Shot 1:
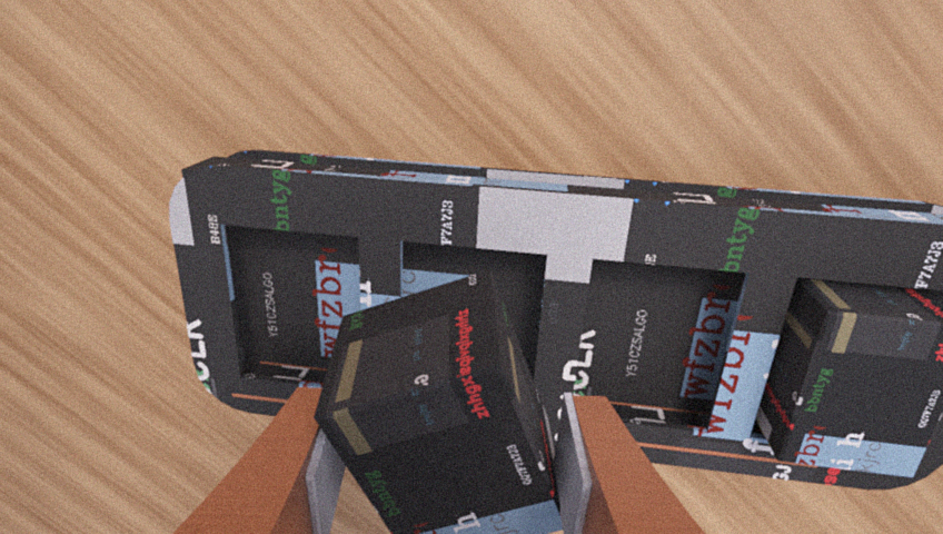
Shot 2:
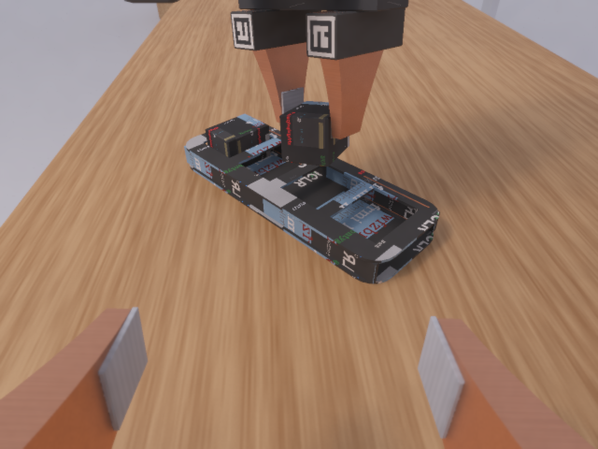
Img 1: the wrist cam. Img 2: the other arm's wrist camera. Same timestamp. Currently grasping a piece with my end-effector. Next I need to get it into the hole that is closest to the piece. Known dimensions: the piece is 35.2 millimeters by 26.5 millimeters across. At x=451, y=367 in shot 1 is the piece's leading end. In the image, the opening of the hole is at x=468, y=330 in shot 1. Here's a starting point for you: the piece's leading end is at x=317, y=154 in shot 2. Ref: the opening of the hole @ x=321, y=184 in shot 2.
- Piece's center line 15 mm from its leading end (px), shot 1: x=451, y=428
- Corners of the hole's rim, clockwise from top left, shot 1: x=400, y=240, x=547, y=254, x=530, y=411, x=400, y=396
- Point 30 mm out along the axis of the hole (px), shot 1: x=446, y=414
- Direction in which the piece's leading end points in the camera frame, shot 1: [-0.03, -0.50, 0.87]
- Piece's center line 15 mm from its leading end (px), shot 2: x=316, y=127
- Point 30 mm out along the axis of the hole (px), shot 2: x=323, y=139
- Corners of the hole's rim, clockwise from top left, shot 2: x=279, y=187, x=324, y=162, x=362, y=181, x=317, y=209
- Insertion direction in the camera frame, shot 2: [0.01, 0.77, 0.63]
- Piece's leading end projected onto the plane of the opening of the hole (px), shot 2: x=316, y=188
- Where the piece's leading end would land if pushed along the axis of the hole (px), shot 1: x=468, y=310
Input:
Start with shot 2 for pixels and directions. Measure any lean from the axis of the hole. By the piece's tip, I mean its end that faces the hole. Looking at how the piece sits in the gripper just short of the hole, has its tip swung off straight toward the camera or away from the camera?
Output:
Its tip has swung 11° toward the camera.
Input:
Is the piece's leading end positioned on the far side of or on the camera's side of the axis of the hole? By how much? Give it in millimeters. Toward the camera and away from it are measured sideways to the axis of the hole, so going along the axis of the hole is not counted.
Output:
4.0 mm to the camera's side
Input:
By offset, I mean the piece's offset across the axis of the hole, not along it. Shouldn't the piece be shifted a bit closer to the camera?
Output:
No
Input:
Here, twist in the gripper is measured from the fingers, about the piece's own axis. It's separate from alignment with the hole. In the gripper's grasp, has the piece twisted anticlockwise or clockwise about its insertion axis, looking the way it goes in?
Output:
Anticlockwise
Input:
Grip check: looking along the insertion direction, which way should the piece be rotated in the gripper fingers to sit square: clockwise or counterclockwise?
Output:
Clockwise
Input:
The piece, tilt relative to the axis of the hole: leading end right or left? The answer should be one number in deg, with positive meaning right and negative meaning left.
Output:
2
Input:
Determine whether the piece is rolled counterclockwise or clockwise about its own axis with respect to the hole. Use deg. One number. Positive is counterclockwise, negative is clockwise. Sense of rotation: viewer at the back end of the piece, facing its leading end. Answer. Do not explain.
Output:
22
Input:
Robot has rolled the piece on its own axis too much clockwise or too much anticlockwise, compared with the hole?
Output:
anticlockwise
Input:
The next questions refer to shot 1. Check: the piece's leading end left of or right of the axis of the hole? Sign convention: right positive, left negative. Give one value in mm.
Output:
-1.3
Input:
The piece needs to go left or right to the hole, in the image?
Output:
Right
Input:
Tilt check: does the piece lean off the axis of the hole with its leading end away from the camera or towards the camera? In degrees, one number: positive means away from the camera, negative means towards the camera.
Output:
-5
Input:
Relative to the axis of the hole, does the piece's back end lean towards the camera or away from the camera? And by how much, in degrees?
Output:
5° away
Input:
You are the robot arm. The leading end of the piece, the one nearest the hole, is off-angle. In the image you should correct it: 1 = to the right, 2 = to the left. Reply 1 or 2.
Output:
1
